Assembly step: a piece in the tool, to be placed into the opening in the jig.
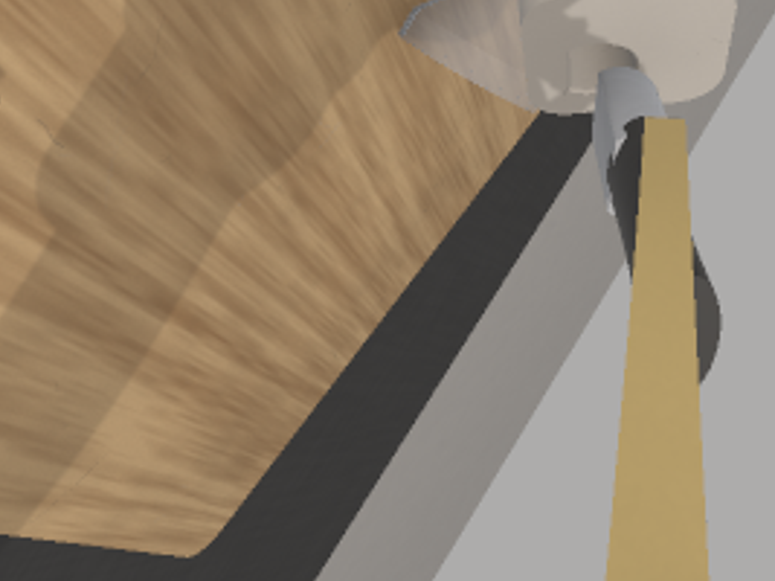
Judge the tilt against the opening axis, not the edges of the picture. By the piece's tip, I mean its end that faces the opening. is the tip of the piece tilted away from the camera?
yes

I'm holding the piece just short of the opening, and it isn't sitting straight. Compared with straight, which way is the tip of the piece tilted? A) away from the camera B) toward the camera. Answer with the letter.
A

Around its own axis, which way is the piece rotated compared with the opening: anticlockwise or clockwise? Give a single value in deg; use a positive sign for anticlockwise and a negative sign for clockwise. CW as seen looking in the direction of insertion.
-10

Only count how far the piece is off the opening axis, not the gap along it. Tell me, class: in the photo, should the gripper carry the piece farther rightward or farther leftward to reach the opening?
It should carry it farther leftward.

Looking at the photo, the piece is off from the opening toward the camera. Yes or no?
No
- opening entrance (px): (594, 69)
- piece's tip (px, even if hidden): (616, 99)
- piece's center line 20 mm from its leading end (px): (633, 158)
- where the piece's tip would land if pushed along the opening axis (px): (612, 74)
